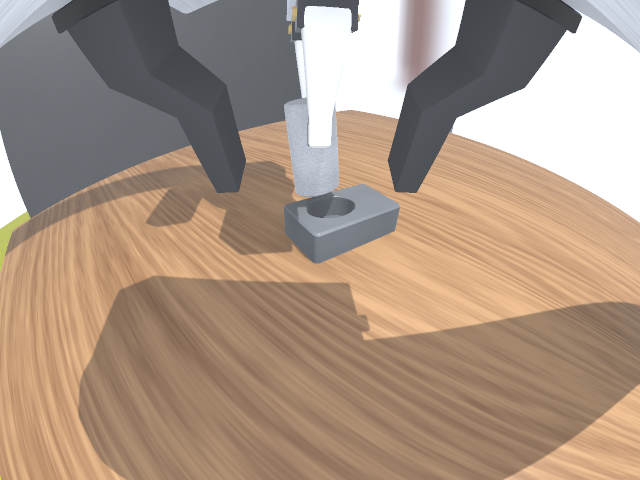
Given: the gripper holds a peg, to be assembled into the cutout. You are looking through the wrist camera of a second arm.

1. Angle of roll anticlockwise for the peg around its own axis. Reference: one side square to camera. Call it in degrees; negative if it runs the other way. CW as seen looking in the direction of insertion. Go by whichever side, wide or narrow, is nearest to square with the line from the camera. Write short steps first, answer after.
Across its leading end, its midline runs from [298, 194] to [335, 182]
Square to the camera, that would run from [296, 189] to [338, 186]
So it's rolled about 26° anticlockwise
Final answer: 26
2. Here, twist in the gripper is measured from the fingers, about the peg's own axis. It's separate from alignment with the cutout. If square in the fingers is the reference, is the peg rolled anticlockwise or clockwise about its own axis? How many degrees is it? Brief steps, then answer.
Across its leading end, its midline runs from [298, 194] to [335, 182]
Square in the fingers, that would run from [296, 190] to [338, 185]
So it's rolled about 21° anticlockwise
Final answer: 21° anticlockwise
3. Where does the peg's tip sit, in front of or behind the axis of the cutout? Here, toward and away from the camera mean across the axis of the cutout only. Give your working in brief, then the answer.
Leading end at [317, 188], cutout at [331, 206]
Gap along the axis ≈ 8.9 mm
Pushed straight in, it lands at [317, 199]
Its miss has a component of 6.3 px away from the viewer
Scale that way ≈ 0.69 px/mm
Offset = 6.3 / 0.69 = 9.1 mm
Final answer: Behind
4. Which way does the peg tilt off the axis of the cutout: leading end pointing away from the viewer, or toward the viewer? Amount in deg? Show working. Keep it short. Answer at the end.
Leading end at [317, 188]
20 mm back along its center line: [315, 161]
If it were straight, that would be at [318, 160]
The difference has a component of 0.8 px toward the viewer
At about 0.51 px/mm, that's 0.8 / 0.51 = 1.6 mm
Its top leans asin(1.6 / 20) = 5° that way, so its leading end points away from the viewer
Final answer: 5° away
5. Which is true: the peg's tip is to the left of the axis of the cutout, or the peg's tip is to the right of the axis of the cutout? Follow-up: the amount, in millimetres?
9.6 mm left
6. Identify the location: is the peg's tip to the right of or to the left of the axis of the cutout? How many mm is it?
9.6 mm left
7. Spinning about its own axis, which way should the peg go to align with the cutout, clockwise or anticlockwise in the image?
It should go anticlockwise.
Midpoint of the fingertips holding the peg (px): [315, 139]
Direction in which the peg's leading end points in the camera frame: [0.08, 0.75, 0.65]
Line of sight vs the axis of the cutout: 61°
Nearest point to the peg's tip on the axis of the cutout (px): [331, 194]
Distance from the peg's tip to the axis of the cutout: 13.2 mm
